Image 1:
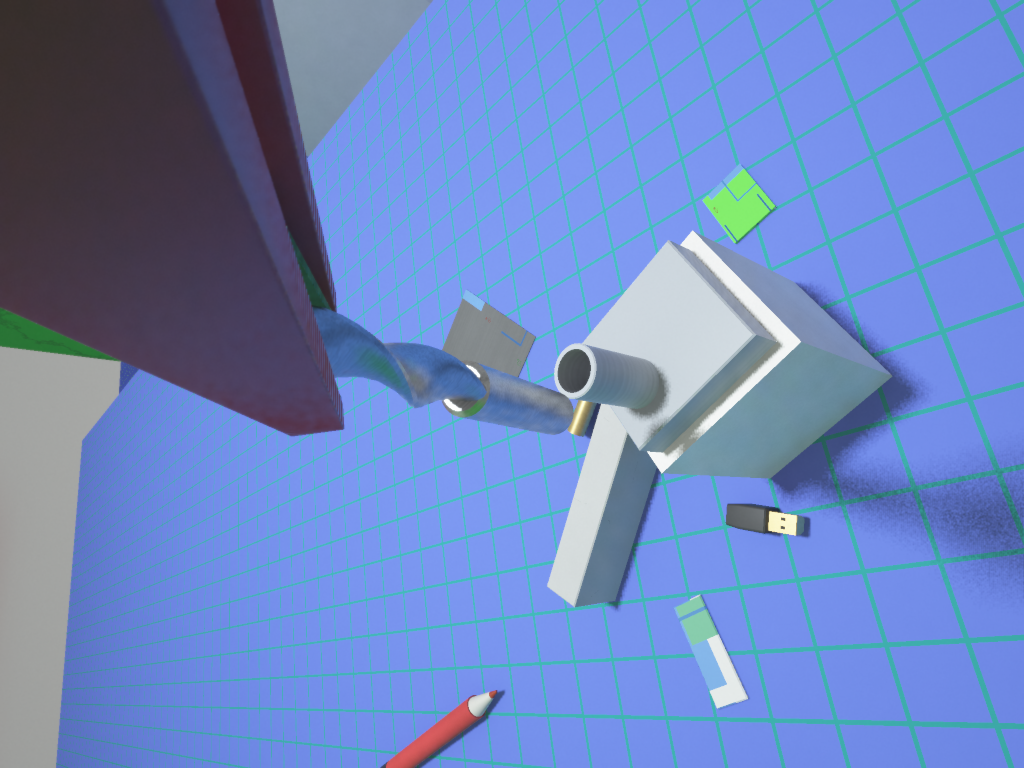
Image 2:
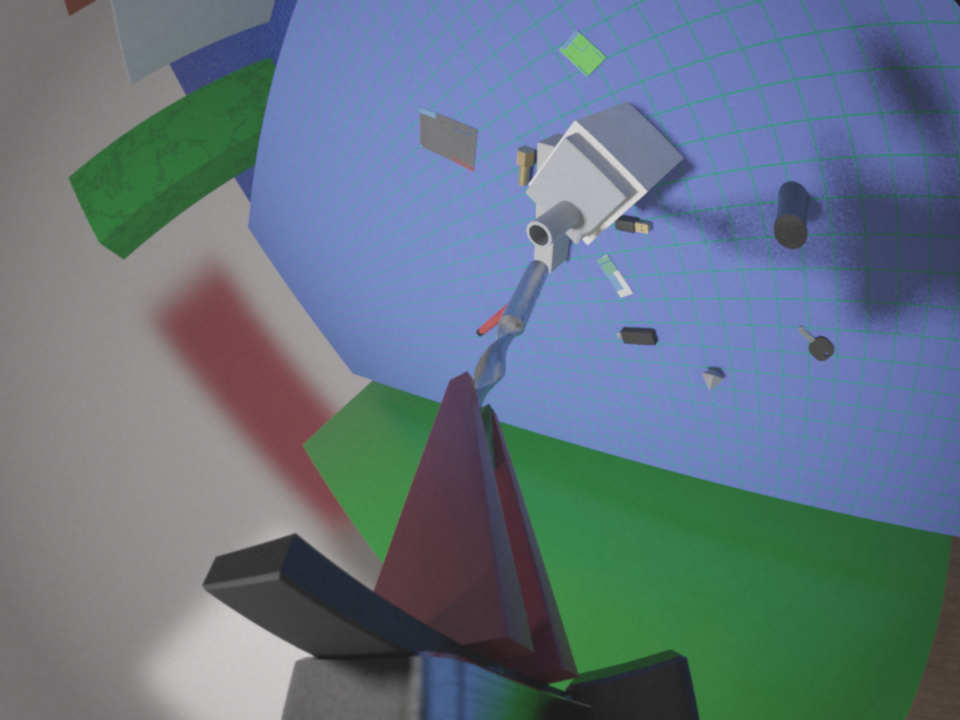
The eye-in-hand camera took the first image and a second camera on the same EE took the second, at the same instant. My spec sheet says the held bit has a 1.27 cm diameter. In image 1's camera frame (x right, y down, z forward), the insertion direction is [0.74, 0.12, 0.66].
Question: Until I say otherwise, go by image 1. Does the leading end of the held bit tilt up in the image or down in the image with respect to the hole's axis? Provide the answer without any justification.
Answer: down
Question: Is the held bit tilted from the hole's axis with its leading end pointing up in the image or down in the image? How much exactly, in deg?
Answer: down, 4°
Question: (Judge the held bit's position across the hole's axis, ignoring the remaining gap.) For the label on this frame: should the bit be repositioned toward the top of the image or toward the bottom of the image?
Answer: Top
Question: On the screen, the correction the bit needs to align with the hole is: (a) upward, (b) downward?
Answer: (a) upward
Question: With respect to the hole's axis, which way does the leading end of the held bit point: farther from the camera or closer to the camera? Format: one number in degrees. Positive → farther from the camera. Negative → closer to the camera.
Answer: 21
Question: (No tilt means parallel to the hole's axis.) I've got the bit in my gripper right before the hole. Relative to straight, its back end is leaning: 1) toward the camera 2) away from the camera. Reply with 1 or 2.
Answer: 1
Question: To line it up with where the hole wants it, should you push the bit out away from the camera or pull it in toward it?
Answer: Push out
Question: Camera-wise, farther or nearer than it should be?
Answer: Nearer
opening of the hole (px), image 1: (573, 370)
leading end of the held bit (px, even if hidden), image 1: (554, 413)
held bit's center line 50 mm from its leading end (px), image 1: (472, 390)
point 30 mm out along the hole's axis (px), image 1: (502, 356)
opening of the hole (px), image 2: (538, 235)
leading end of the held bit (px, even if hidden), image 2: (538, 268)
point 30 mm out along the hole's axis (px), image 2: (507, 260)
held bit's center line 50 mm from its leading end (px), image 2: (513, 321)
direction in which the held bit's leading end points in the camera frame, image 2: [0.36, -0.70, 0.62]
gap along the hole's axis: 12.7 mm
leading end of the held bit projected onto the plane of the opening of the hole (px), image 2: (550, 257)
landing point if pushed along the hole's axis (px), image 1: (583, 417)
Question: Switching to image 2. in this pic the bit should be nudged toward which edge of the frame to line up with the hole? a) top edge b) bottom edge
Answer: a
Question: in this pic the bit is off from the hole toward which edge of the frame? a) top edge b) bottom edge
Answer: b
